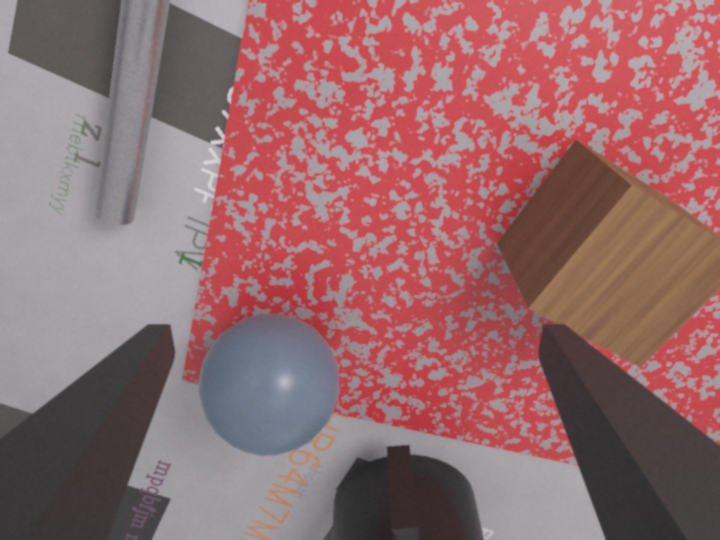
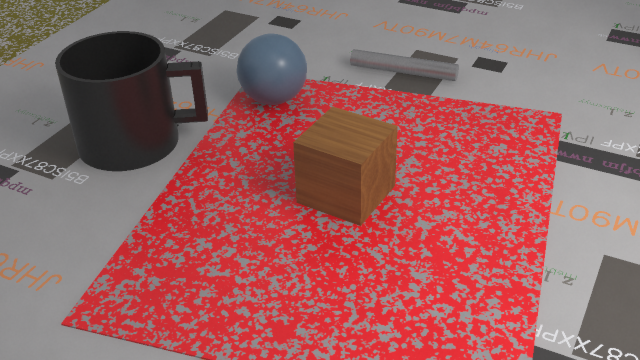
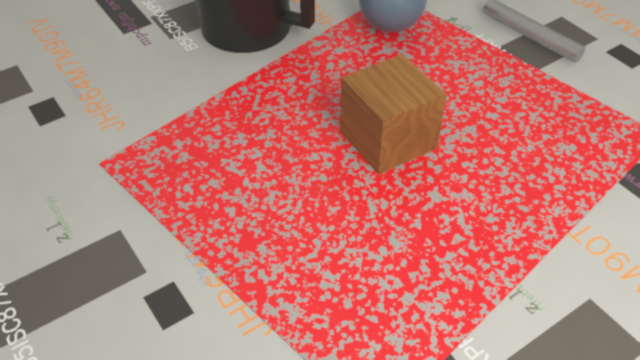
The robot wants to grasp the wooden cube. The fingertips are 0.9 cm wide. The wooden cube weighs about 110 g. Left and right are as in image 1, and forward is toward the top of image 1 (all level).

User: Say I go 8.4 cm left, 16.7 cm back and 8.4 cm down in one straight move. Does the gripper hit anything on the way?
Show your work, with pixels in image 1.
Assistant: Path of the gripper's tip: [357, 338] to [183, 522]
Height above the table: 13.7 cm to 5.3 cm
Nothing is in the way.
Answer: No
